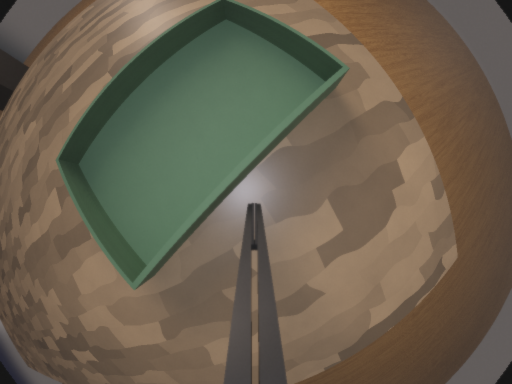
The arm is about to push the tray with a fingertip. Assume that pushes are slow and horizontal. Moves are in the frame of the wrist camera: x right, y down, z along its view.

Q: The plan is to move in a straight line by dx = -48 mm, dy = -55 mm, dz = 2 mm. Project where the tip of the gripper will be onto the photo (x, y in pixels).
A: (185, 125)

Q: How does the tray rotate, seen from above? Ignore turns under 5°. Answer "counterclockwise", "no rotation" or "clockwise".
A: no rotation

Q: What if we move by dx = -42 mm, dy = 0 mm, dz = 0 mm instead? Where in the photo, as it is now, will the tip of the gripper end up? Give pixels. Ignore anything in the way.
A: (189, 206)

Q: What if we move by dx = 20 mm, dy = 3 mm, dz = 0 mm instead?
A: (286, 212)

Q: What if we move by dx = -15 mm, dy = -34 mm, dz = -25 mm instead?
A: (223, 142)

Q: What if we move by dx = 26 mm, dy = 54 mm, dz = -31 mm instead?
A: (301, 310)
